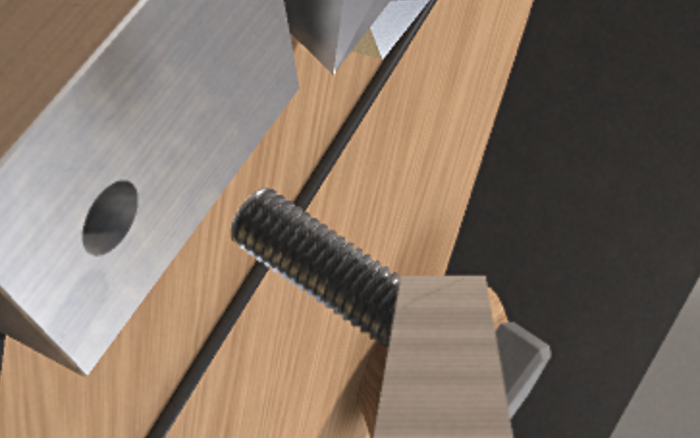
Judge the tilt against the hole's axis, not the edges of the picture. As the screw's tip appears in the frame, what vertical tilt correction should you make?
Tip tilted down
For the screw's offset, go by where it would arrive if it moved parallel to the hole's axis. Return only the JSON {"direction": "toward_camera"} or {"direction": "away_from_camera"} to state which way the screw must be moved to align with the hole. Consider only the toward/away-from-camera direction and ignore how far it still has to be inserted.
{"direction": "toward_camera"}
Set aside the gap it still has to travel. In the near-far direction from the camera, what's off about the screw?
It's too far from the camera.
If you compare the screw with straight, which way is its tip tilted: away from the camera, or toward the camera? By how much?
Away from the camera, 2 degrees
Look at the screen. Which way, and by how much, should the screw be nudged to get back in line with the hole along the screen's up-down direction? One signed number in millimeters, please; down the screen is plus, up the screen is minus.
+7.6 mm
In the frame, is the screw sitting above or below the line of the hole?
Above
